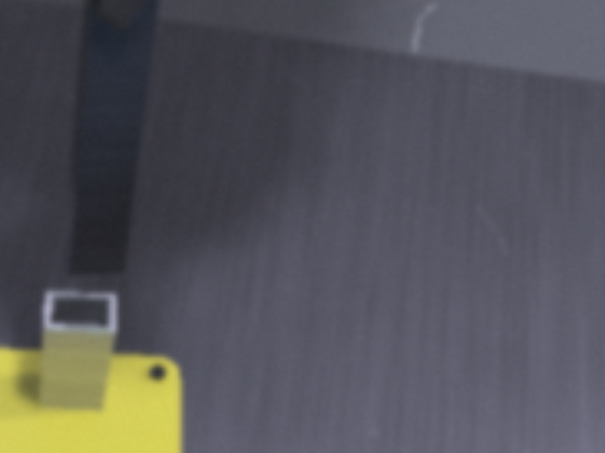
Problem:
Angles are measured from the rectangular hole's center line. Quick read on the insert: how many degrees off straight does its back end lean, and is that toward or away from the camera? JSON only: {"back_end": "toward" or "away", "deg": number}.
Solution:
{"back_end": "away", "deg": 19}
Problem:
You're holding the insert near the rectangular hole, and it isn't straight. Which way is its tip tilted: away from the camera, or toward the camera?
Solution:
toward
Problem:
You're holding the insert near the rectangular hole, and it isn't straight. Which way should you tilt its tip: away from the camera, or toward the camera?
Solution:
away
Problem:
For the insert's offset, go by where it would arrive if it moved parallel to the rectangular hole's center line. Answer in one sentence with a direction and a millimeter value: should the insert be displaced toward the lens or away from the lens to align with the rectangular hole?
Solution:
It should be displaced 5 mm toward the lens.
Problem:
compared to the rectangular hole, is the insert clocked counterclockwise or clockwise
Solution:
counterclockwise
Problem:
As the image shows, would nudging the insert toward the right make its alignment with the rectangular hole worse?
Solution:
Yes
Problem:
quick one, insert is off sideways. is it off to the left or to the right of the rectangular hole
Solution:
to the right
